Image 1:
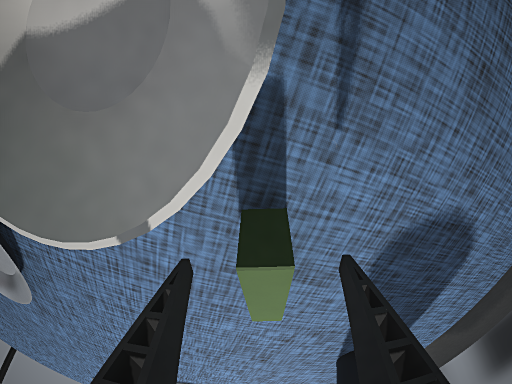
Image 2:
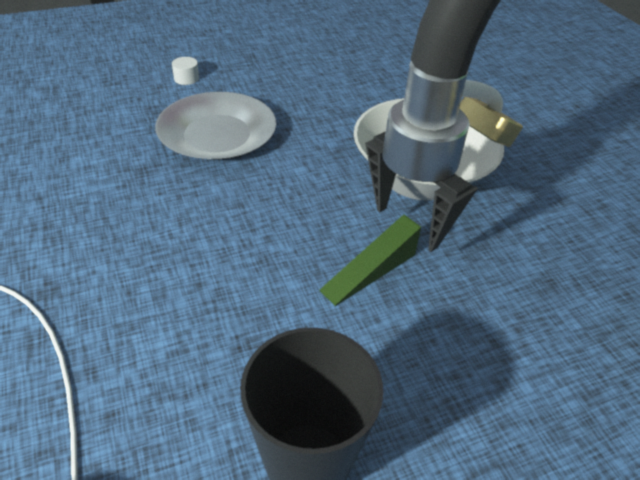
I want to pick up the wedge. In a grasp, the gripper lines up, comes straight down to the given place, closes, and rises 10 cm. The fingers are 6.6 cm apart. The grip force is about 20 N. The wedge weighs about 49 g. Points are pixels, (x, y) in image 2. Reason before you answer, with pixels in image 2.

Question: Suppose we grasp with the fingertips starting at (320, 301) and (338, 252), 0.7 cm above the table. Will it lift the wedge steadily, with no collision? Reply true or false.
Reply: Way in: clear.
The fingers overlap it by 0.2 cm from their tips.
They meet a corner or a slope.
That's too steep for friction to hold.
Answer: false
